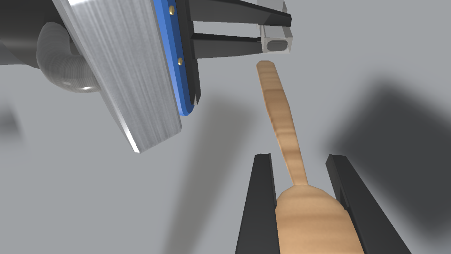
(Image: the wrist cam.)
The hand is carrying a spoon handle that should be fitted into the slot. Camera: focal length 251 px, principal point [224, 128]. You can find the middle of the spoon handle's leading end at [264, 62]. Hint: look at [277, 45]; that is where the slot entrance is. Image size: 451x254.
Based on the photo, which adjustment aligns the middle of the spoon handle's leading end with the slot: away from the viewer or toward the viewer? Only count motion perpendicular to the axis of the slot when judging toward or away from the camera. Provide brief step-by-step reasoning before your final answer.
Leading end at [264, 62], slot at [277, 45]
Gap along the axis ≈ 8.8 mm
Pushed straight in, it lands at [263, 54]
Its miss has a component of 5.4 px away from the viewer
Scale that way ≈ 1.47 px/mm
Offset = 5.4 / 1.47 = 3.7 mm
=> Toward
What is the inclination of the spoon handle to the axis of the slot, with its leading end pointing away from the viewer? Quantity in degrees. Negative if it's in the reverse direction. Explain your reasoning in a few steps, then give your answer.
Leading end at [264, 62]
50 mm back along its center line: [280, 116]
If it were straight, that would be at [272, 122]
The difference has a component of 4.8 px toward the viewer
At about 1.56 px/mm, that's 4.8 / 1.56 = 3.1 mm
Its back end leans asin(3.1 / 50) = 4° that way, so its leading end points away from the viewer
=> 4
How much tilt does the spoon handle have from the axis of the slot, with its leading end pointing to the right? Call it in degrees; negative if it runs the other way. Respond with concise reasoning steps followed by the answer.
Leading end at [264, 62]
50 mm back along its center line: [280, 116]
If it were straight, that would be at [272, 122]
The difference has a component of 8.8 px to the right
At about 2.27 px/mm, that's 8.8 / 2.27 = 3.9 mm
Its back end leans asin(3.9 / 50) = 4° that way, so its leading end points to the left
=> -4
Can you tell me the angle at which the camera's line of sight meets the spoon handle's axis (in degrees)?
29 degrees
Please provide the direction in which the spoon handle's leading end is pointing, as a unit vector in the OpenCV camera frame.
[-0.02, -0.67, 0.74]
